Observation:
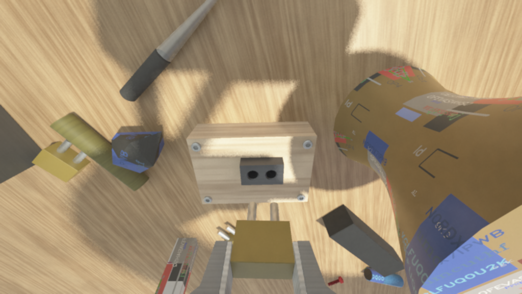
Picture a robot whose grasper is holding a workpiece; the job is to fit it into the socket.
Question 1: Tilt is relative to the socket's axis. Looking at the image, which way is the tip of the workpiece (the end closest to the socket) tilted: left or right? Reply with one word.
right
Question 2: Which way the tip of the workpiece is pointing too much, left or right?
It points too much to the right.
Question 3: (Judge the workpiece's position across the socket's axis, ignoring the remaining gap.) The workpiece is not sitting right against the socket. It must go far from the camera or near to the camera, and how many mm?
Near to the camera, by 4.2 mm.
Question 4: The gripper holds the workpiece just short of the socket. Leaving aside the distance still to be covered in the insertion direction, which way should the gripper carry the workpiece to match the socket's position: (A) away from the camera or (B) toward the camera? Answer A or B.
B
